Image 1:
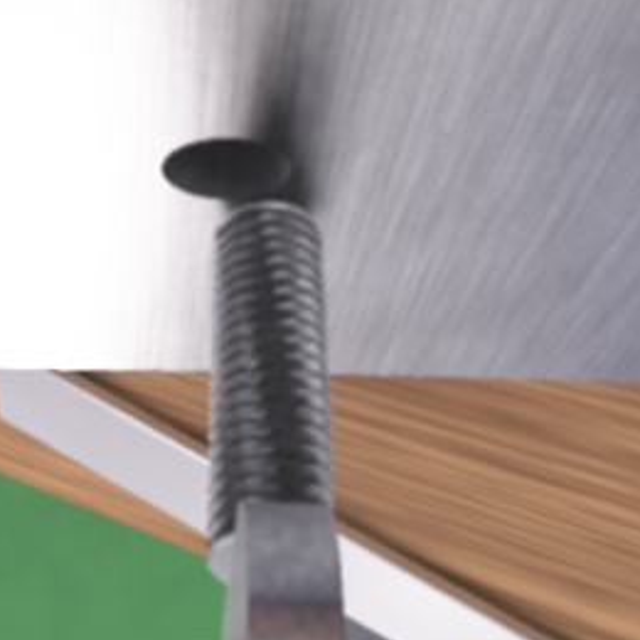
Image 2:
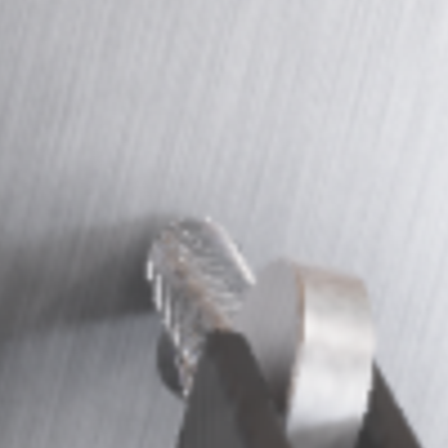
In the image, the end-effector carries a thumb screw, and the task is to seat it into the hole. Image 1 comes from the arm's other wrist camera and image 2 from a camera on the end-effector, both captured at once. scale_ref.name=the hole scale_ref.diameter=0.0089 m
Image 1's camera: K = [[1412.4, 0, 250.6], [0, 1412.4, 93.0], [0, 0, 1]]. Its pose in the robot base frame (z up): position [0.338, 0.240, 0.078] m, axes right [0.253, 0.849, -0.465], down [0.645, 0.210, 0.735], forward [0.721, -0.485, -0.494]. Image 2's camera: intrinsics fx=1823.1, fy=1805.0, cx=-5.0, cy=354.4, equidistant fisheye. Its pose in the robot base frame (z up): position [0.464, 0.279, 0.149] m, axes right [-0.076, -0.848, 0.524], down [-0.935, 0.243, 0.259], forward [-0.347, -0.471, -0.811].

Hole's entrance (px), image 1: (225, 170)
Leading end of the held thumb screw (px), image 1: (268, 233)
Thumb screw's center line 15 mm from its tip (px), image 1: (270, 411)
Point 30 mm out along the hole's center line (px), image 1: (222, 634)
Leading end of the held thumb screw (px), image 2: (193, 261)
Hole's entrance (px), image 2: (208, 355)
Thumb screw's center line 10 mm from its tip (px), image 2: (211, 307)
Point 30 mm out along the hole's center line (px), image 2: (294, 431)
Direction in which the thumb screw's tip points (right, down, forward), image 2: [-0.04, -0.41, 0.91]
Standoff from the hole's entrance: 1 mm
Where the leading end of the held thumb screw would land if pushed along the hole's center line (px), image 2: (191, 259)
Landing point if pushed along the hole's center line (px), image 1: (267, 220)

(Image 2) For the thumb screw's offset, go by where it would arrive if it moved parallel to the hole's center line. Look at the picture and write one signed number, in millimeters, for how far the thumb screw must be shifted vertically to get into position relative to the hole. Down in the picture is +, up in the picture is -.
+8 mm

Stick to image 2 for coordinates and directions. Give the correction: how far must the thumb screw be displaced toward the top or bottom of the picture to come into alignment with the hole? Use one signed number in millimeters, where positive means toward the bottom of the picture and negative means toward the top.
+8 mm

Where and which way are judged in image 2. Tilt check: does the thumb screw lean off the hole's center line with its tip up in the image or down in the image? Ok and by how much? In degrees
14° up

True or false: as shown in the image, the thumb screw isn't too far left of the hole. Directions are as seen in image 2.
False

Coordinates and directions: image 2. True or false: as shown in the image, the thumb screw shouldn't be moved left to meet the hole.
True

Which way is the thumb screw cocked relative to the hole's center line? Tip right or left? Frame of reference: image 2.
Right

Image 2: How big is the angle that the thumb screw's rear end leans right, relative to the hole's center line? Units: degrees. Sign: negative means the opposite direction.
-2

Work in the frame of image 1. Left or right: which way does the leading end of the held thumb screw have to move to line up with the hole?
Left
